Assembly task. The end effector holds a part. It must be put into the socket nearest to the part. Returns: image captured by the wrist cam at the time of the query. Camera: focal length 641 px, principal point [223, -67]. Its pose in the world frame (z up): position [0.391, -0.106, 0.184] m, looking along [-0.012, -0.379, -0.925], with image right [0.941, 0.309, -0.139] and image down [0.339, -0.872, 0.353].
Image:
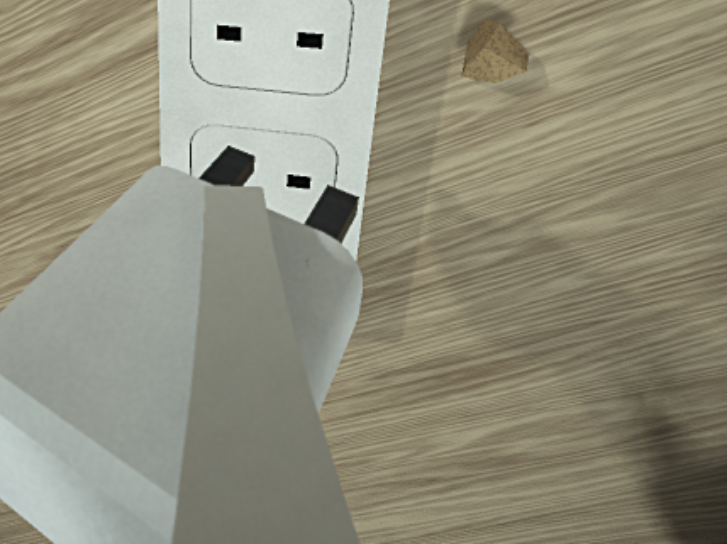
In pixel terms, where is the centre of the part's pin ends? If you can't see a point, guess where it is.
[290, 176]
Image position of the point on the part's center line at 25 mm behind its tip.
[231, 261]
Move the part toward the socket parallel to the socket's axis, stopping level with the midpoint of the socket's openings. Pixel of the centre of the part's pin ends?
[298, 48]
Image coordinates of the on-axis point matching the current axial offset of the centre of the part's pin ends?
[251, 160]
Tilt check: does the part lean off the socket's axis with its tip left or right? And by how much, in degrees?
21 deg right
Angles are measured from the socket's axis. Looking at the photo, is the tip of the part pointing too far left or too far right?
It's pointing too far right.
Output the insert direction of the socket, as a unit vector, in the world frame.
[0.00, 0.00, -1.00]
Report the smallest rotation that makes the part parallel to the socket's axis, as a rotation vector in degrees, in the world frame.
[-3, 21, 0]
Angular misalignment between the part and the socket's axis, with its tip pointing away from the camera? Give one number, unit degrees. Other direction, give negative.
2
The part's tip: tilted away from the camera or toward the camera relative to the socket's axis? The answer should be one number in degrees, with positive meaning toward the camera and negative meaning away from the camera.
-2
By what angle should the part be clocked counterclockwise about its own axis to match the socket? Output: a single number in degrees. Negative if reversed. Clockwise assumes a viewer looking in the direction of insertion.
1
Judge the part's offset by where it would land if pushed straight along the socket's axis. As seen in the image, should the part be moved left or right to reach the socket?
Left
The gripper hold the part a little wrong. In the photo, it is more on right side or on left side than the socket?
Right side
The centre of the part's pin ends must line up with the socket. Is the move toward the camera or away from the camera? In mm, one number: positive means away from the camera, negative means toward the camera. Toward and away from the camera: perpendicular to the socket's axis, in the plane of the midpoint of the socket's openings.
-2.6
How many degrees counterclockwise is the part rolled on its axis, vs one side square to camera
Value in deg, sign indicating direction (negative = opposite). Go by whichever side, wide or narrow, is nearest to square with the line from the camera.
23
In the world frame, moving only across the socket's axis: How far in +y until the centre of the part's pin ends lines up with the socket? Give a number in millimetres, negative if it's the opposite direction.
0.4
